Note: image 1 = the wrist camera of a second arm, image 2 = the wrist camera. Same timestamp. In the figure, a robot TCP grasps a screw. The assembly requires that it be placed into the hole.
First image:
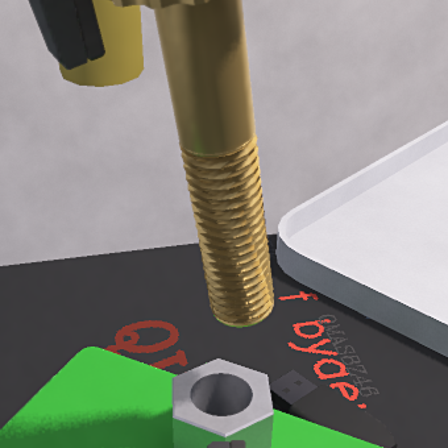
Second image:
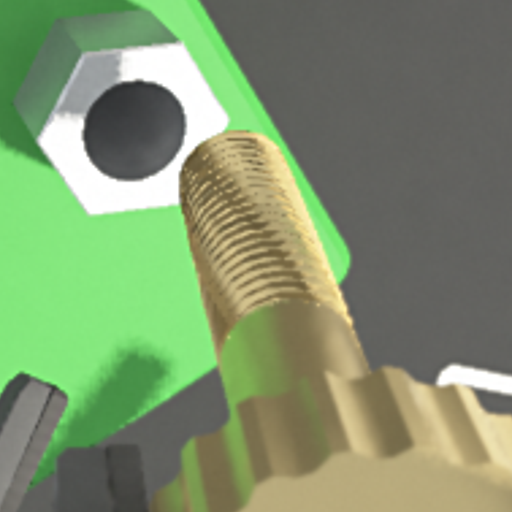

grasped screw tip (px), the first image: (242, 306)
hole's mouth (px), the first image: (221, 394)
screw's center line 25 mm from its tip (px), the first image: (226, 196)
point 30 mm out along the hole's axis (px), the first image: (223, 268)
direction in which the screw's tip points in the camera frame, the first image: [0.14, 0.66, 0.74]
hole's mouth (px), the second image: (134, 131)
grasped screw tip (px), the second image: (232, 180)
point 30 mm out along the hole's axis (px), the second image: (216, 235)
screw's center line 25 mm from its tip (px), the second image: (268, 294)
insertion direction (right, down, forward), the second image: [-0.20, -0.41, 0.89]
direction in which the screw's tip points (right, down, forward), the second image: [-0.01, -0.46, 0.89]
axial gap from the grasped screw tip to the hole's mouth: 19.2 mm
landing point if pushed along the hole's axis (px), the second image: (178, 118)
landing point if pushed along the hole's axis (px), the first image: (239, 381)
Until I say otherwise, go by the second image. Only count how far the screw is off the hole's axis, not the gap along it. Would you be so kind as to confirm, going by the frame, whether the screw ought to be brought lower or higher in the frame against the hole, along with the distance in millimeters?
Lower, 1.2 mm
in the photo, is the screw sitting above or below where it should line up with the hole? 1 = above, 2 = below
1
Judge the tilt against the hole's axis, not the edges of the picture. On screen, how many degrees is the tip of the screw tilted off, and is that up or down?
2.4°, up
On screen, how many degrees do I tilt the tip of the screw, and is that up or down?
2.4°, down
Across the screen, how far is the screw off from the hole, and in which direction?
5.1 mm to the right
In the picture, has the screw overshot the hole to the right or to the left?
It has overshot to the right.
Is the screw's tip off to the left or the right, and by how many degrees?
The right, 10.8°
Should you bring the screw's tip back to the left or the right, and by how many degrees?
The left, 10.8°
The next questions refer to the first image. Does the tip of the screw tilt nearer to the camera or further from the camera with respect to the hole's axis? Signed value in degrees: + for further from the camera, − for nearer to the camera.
7.9
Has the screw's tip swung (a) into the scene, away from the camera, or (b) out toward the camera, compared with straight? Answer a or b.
a
